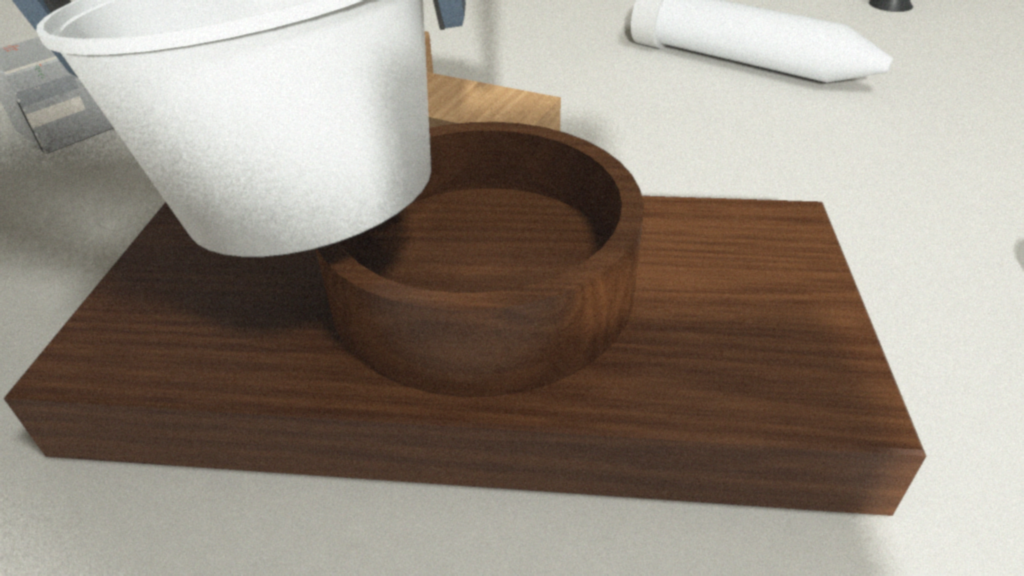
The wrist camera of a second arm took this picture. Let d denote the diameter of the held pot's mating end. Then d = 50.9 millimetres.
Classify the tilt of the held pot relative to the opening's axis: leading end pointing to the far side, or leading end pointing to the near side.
Near side
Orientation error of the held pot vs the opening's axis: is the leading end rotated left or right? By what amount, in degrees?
Right, 5°
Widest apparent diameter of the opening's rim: 288 px
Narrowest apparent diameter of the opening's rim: 161 px
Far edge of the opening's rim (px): [456, 132]
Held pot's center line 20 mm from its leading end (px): [280, 98]
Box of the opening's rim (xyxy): [333, 130, 620, 292]
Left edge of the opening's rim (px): [332, 218]
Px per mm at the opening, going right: 4.7
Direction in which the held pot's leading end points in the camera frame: [0.14, 0.81, 0.57]
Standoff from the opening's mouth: 3.9 mm
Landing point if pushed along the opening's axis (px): [315, 205]
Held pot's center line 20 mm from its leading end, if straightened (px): [290, 101]
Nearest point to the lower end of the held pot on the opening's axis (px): [476, 183]
